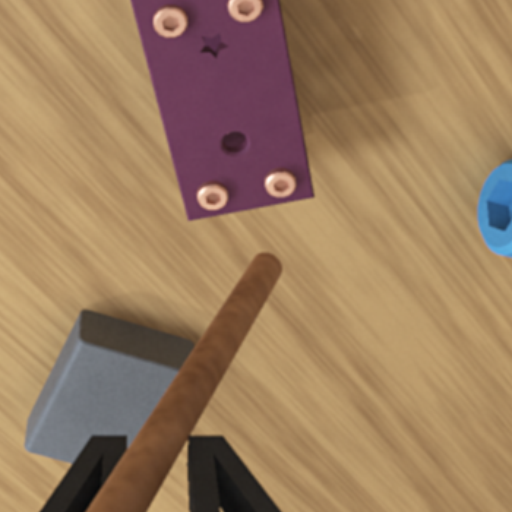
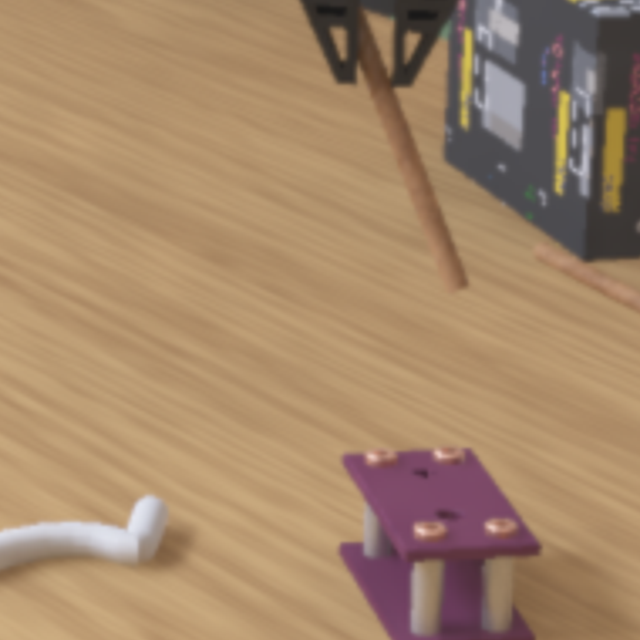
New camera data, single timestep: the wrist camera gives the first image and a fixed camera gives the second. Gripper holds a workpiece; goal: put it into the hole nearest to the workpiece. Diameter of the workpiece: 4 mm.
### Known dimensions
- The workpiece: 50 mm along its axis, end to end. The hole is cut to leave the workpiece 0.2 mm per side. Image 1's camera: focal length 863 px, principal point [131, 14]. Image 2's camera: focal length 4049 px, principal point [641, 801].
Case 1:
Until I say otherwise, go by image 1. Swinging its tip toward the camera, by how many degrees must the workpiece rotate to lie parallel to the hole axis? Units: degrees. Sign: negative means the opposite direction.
20
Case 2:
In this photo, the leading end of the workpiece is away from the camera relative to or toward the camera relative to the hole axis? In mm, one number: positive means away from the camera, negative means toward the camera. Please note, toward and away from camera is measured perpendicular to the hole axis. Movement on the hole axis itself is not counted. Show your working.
Image 1: tip at [267, 266], hole at [235, 143]
Image 2: tip at [459, 289], hole at [450, 514]
Let g be the gap along the axis, d the offset away from image 1's camera, and s the offset to the right in image 1
s ≈ 1.1 mm
In image 1 it looks 16.2 mm out along the axis: 0.57 g + 0.82 d - 0.01 s = 16.2
In image 2 it looks 36.8 mm out along the axis: 0.93 g - 0.34 d + 0.09 s = 36.8
Solving: g = 37.2 mm, d = -6.1 mm
Answer: -6.1
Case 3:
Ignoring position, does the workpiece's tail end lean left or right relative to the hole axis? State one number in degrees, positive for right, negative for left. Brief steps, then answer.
Tip at [267, 266]
30 mm back along its center line: [188, 395]
If it were straight, that would be at [310, 478]
The difference has a component of 103.3 px left
At about 10.15 px/mm, that's 103.3 / 10.15 = 10.2 mm
Its tail end leans asin(10.2 / 30) = 20° that way, so its tip points right
Answer: -20
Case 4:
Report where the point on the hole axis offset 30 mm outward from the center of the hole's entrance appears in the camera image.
[258, 265]
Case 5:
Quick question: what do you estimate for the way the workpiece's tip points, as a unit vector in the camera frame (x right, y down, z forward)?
[0.40, -0.16, 0.90]
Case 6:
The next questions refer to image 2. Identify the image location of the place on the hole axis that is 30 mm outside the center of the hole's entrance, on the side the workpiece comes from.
[458, 342]
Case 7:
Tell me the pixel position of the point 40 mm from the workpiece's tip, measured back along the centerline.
[369, 58]
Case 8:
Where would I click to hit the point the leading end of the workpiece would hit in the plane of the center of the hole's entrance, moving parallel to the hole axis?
[448, 501]
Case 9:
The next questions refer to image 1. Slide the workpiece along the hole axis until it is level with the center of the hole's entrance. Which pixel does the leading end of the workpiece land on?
[235, 113]
